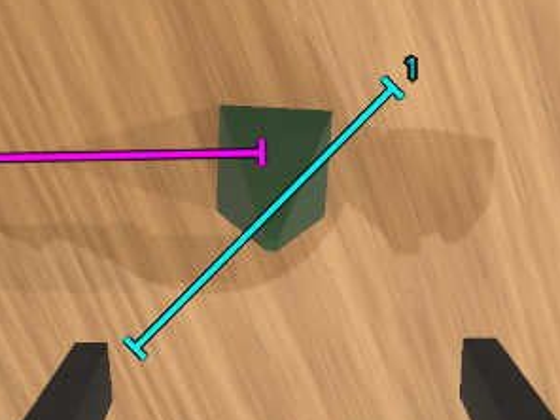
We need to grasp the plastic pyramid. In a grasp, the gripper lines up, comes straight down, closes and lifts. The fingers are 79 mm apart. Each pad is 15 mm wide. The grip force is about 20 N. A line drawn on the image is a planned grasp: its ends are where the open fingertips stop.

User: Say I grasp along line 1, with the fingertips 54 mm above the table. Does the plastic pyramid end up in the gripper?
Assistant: Yes.
